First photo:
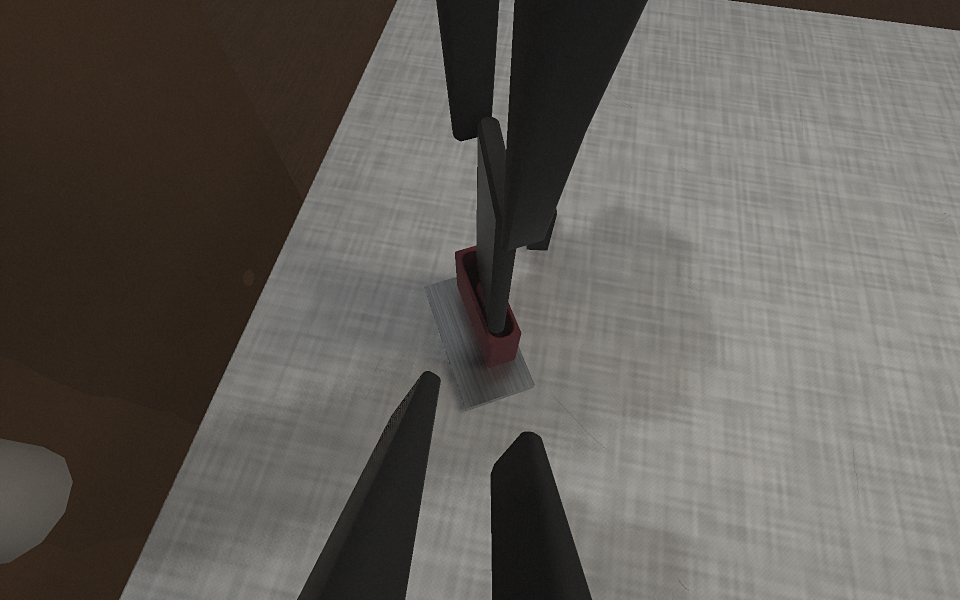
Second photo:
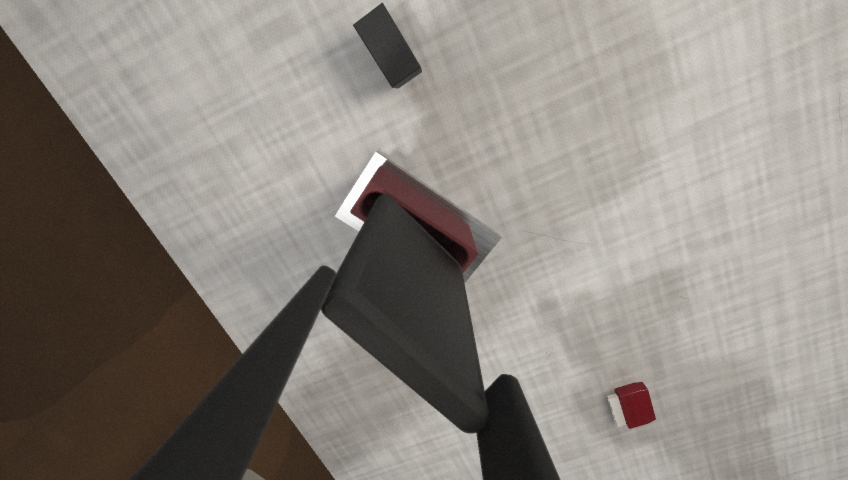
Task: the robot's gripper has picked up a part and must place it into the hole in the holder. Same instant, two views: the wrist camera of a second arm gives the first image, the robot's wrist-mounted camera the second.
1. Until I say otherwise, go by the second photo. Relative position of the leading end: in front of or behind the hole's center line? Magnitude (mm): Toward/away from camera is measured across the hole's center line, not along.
Behind, 0.2 mm
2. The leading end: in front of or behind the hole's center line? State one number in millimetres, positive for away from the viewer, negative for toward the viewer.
0.2
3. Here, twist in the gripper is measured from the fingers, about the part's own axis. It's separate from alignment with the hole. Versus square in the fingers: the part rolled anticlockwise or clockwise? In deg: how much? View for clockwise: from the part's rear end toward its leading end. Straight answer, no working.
Clockwise, 11°
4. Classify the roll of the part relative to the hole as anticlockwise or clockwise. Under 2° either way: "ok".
Clockwise
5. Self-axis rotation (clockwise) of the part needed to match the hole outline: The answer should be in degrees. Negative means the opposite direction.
-11
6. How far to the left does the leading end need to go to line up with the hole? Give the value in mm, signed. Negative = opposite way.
2.4
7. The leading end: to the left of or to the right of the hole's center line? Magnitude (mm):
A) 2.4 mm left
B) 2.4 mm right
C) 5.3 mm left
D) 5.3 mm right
B
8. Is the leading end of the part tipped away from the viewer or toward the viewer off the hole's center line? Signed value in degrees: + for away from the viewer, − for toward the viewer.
1
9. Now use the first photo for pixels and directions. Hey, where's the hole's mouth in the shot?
[486, 291]
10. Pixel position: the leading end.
[489, 291]
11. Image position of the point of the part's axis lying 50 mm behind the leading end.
[492, 245]
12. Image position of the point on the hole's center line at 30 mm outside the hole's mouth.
[487, 267]
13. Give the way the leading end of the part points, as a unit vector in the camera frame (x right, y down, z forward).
[-0.02, 0.45, 0.89]
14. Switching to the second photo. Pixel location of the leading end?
[419, 236]
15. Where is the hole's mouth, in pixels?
[415, 233]
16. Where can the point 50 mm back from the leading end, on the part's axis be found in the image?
[416, 276]
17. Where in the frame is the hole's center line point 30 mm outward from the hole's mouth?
[413, 254]
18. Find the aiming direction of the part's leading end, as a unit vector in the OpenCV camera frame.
[0.01, -0.33, 0.94]
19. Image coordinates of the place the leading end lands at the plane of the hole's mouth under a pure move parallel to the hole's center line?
[419, 233]
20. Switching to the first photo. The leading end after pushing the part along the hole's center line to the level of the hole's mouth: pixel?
[489, 293]
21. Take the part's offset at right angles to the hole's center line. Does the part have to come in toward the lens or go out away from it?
out
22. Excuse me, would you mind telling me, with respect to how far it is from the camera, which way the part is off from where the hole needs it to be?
Too near the camera
